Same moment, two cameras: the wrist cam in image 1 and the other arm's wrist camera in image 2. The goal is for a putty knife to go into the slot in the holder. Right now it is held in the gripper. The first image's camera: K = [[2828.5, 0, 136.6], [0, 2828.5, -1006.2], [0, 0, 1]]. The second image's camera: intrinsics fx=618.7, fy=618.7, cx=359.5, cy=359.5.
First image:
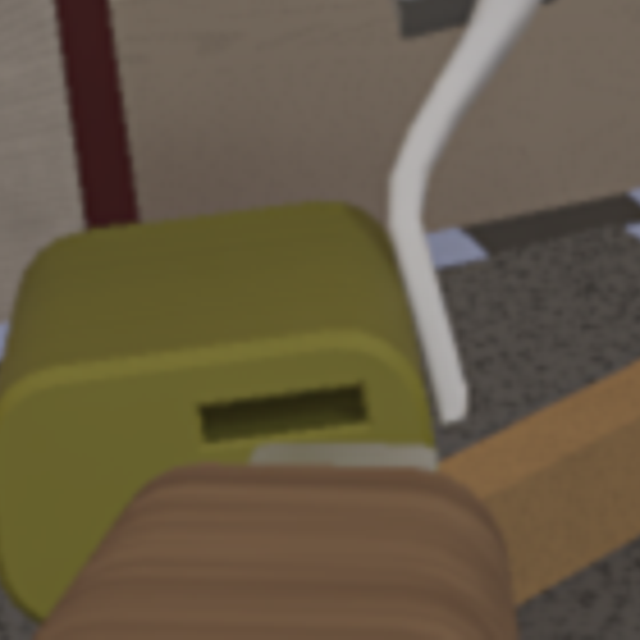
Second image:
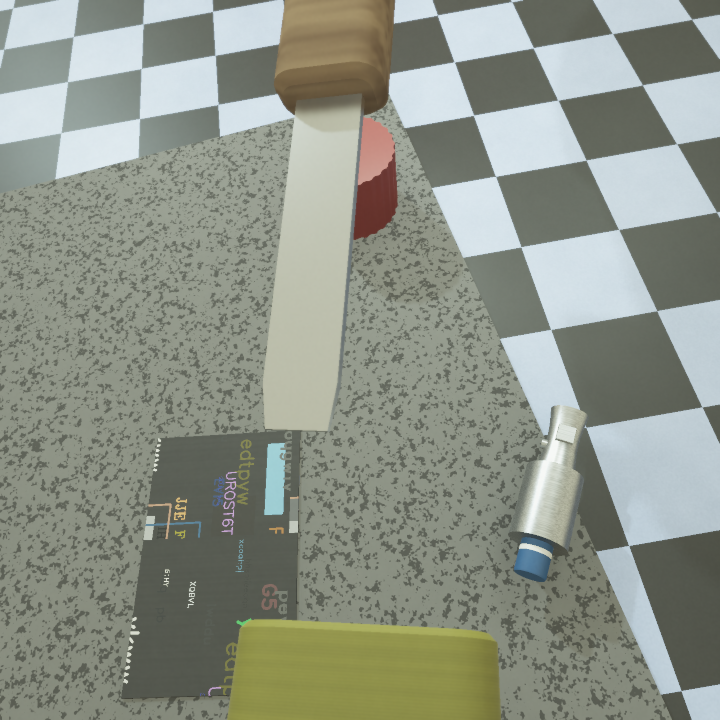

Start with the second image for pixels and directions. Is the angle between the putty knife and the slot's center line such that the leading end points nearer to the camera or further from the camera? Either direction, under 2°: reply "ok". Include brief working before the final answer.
Leading end at [296, 430]
50 mm back along its center line: [323, 168]
If it were straight, that would be at [322, 205]
The difference has a component of 41.2 px nearer to the camera
At about 3.64 px/mm, that's 41.2 / 3.64 = 11.3 mm
Its rear end leans asin(11.3 / 50) = 13° that way, so its leading end points further from the camera
Answer: Further
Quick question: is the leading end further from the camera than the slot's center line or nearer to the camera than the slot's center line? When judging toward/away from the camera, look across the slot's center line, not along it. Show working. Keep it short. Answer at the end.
The second image: leading end at [296, 430], slot at [320, 625]
The first image: leading end at [349, 451], slot at [282, 416]
Let g be the gap along the axis, d the offset away from the second image's camera, and s the offset to the right in the second image
s ≈ -6.8 mm
In the second image it looks 29.6 mm out along the axis: 1.0 g - 0.09 d = 29.6
In the first image it looks 2.5 mm out along the axis: 0.32 g + 0.91 d + 0.27 s = 2.5
Solving: g = 29.1 mm, d = -5.5 mm
Answer: Nearer
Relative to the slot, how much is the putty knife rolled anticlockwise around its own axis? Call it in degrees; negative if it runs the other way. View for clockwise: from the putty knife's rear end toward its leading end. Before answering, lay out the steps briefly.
Across its leading end, its midline runs from [266, 429] to [328, 431]
Matched to the slot, that would run from [264, 428] to [329, 432]
So it's rolled about 7° clockwise
Answer: -7
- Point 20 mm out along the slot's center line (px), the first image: [287, 507]
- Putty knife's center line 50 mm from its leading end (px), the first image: [322, 561]
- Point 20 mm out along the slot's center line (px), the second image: [331, 497]
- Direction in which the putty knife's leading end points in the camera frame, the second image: [-0.07, 0.96, -0.27]
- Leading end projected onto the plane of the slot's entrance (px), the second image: [275, 618]
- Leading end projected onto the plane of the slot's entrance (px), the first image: [335, 327]
